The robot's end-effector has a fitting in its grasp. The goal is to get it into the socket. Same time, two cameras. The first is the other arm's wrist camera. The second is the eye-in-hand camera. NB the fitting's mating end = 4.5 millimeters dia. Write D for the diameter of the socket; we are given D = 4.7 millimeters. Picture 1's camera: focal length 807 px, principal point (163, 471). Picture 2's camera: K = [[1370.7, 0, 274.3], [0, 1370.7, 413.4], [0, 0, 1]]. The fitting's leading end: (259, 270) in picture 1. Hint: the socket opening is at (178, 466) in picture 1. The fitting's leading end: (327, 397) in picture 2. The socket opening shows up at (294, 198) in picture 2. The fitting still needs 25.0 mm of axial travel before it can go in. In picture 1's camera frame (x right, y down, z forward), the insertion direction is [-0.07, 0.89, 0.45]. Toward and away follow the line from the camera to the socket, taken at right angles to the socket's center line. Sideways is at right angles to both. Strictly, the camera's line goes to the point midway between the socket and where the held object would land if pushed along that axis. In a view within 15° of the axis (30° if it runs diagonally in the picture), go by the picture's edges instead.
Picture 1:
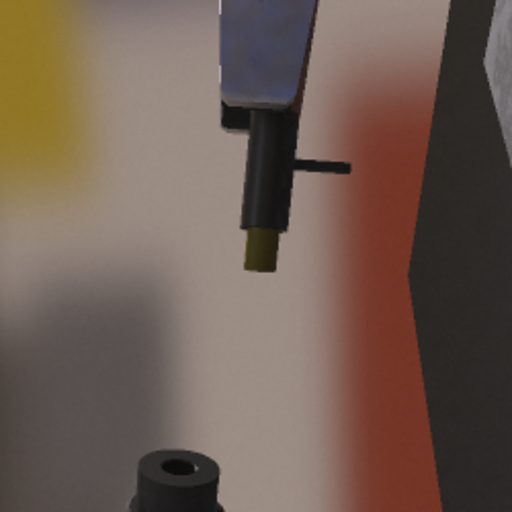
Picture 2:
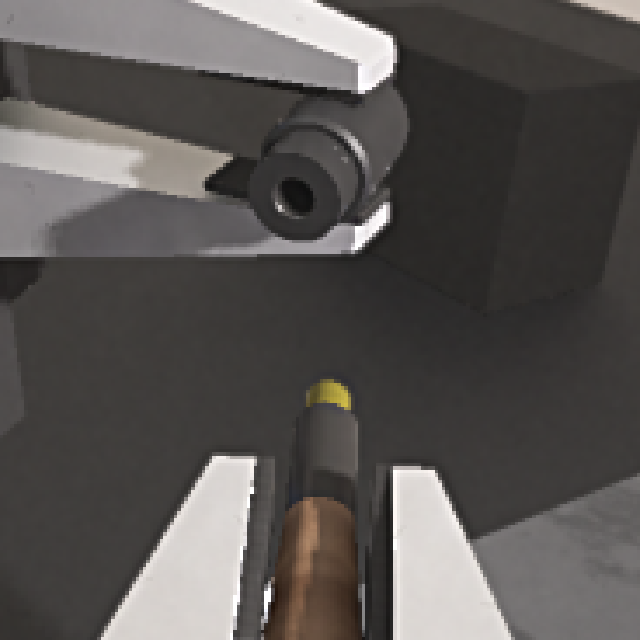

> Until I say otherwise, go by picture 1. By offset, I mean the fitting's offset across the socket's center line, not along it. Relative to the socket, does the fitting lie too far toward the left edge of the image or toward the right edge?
It lies too far toward the right edge.
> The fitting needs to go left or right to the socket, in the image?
Left
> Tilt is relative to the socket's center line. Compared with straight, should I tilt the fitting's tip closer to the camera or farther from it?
Farther from the camera.
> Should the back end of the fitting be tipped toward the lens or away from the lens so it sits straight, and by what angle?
Toward the lens, 16°
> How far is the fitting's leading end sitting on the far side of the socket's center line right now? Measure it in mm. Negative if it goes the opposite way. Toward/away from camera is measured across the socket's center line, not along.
+12.9
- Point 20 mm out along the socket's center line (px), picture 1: (190, 327)
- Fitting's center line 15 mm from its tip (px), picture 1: (271, 157)
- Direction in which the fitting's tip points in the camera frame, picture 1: [-0.08, 0.98, 0.18]
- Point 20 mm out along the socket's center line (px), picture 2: (230, 279)
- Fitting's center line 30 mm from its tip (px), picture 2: (315, 598)
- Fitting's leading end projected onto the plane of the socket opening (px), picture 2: (394, 282)
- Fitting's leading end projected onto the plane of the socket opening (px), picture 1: (240, 435)
